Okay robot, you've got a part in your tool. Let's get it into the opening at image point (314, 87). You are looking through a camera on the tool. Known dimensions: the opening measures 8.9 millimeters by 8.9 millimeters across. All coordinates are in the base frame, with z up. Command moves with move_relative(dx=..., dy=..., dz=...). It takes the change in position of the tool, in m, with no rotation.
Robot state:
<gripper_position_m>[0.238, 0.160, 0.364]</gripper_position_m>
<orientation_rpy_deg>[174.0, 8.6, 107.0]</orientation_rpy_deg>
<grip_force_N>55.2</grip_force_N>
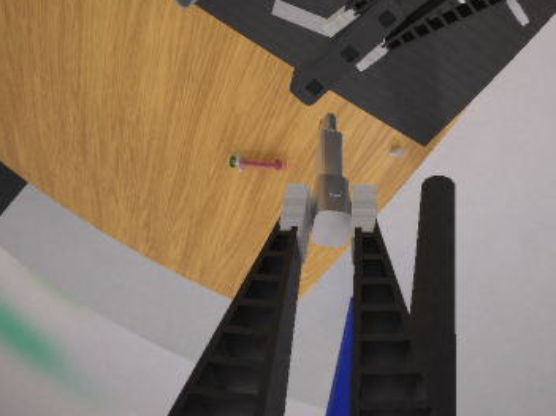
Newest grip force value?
55.2 N
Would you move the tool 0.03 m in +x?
move_relative(dx=0.030, dy=0.000, dz=0.000)
